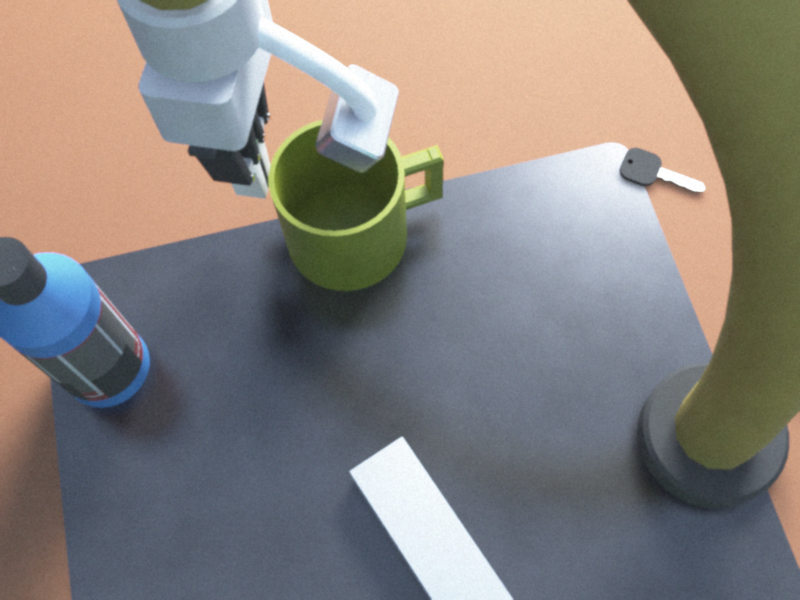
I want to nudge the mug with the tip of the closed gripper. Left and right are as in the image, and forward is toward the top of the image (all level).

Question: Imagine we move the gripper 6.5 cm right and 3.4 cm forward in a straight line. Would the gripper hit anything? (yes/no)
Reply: yes
